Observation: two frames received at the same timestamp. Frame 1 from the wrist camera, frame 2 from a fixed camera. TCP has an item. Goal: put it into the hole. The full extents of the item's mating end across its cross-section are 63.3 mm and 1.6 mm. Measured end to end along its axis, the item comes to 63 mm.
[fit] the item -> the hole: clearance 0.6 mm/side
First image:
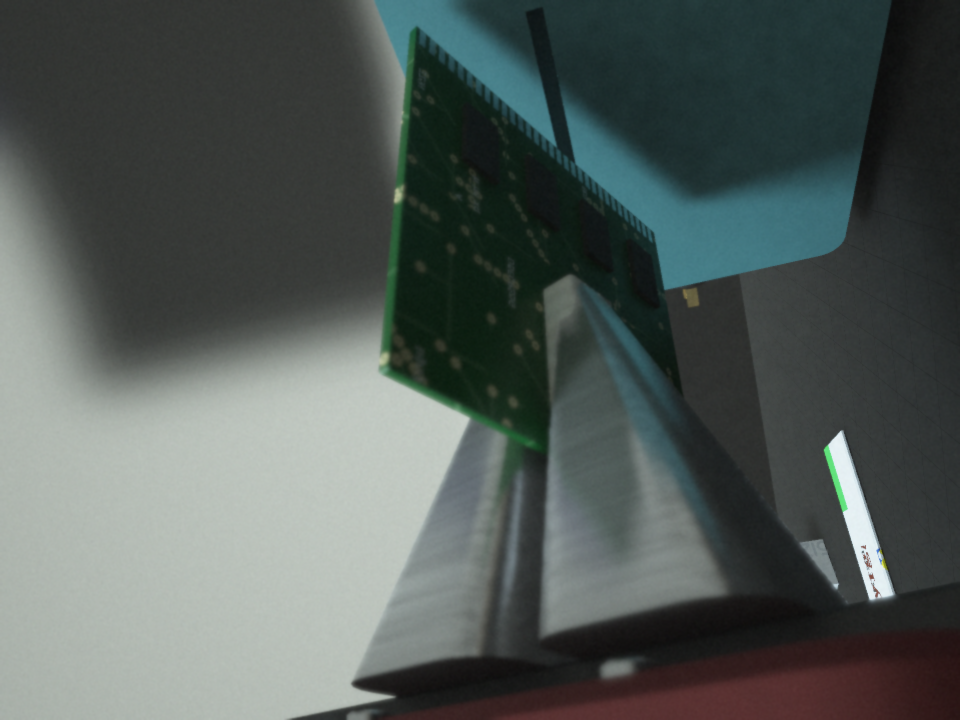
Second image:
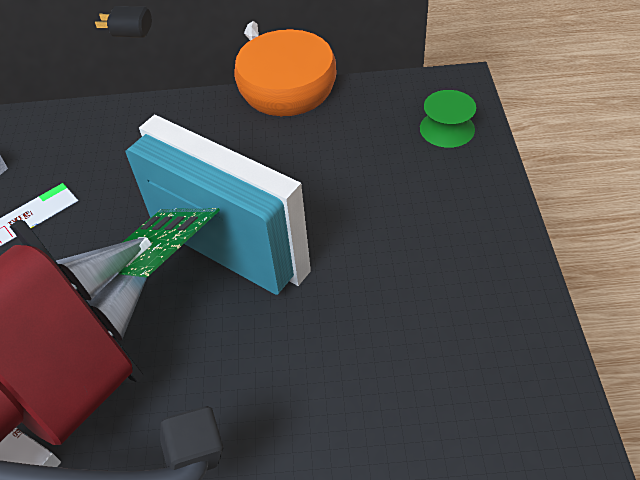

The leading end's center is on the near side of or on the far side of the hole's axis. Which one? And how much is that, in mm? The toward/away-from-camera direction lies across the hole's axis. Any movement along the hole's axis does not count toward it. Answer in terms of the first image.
10.1 mm to the near side

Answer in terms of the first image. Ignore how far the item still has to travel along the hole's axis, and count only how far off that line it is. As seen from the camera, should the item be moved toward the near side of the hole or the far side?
far

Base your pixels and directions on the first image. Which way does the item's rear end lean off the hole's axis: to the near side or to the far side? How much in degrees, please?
0 deg

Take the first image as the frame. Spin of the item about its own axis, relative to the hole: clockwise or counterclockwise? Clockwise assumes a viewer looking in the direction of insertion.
Counterclockwise

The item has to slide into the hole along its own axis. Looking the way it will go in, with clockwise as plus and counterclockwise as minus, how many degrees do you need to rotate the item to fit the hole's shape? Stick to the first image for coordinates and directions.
+30°

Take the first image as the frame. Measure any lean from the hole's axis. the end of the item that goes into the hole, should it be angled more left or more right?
left

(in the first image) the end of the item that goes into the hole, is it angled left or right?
right
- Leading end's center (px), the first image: (548, 145)
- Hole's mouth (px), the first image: (568, 163)
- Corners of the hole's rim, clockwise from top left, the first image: (525, 11), (542, 6), (597, 268), (585, 271)
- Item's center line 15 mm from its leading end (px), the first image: (553, 205)
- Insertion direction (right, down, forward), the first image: [-0.07, -0.82, 0.57]
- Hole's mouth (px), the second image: (184, 199)
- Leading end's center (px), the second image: (189, 209)
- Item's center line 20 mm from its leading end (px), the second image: (167, 228)
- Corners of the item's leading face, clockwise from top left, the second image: (162, 208), (217, 207), (219, 210), (163, 210)
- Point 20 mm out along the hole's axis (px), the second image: (163, 220)
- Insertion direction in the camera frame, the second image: [0.57, -0.67, 0.49]
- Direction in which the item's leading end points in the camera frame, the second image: [0.57, -0.62, 0.54]
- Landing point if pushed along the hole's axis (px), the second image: (195, 203)
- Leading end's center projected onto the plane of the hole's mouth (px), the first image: (544, 124)
